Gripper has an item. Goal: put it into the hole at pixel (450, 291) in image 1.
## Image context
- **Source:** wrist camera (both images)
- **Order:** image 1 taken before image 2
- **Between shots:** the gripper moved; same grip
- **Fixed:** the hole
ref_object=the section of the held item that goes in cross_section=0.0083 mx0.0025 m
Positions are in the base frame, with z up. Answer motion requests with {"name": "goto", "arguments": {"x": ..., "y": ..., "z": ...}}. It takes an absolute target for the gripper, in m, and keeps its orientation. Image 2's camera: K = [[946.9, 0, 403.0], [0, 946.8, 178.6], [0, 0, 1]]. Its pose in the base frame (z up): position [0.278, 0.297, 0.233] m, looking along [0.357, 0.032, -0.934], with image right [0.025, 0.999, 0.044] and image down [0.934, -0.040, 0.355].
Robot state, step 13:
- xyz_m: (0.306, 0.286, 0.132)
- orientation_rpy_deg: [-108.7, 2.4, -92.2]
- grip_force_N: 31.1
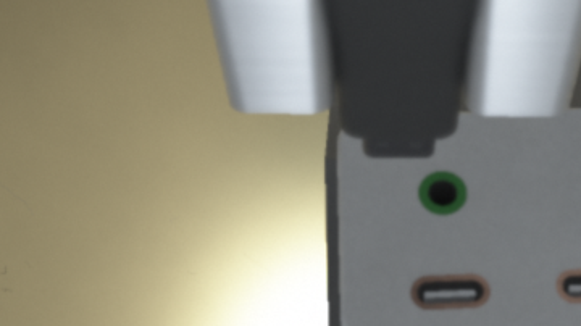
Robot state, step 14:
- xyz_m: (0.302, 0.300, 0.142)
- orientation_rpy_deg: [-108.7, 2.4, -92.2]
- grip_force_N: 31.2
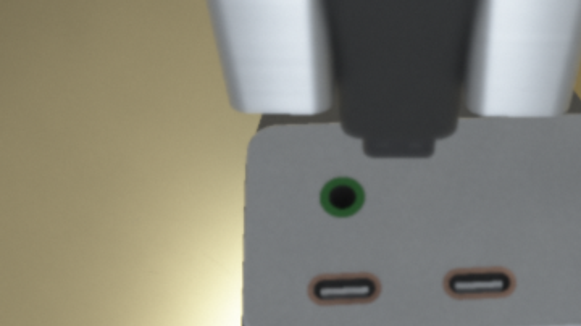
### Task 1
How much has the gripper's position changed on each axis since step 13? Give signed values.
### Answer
(-0.004, 0.014, 0.010)
